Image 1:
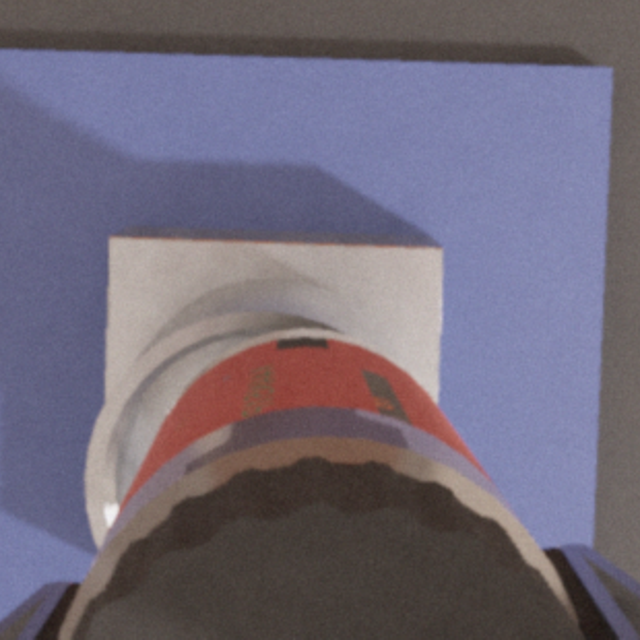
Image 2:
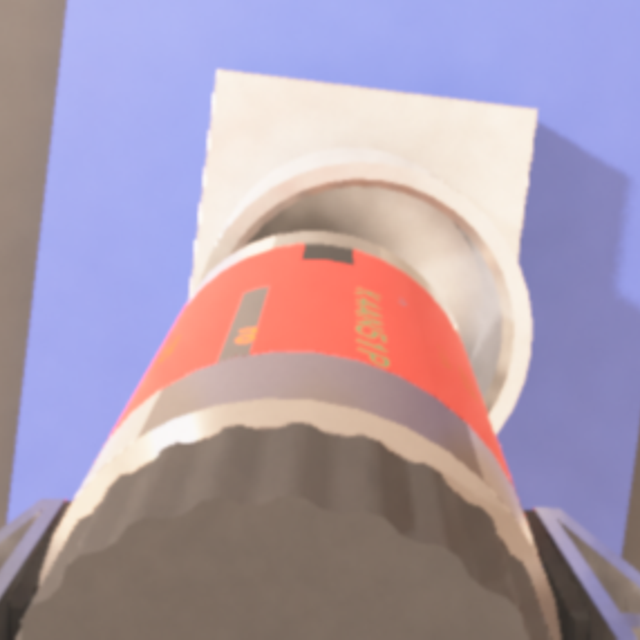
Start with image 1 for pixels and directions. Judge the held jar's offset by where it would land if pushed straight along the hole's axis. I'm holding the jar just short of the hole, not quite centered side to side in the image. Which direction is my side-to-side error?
Rightward.
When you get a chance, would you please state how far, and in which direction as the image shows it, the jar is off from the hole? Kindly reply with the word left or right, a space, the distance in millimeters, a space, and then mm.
right 8.6 mm
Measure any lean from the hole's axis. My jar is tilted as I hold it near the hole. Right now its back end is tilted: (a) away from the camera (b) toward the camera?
b
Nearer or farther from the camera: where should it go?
farther
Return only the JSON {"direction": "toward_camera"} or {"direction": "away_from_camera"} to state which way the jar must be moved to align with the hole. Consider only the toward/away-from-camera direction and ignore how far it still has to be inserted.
{"direction": "away_from_camera"}
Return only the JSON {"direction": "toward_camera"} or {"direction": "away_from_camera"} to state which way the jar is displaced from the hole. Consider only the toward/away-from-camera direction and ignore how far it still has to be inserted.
{"direction": "toward_camera"}
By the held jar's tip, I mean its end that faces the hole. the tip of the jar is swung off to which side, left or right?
left
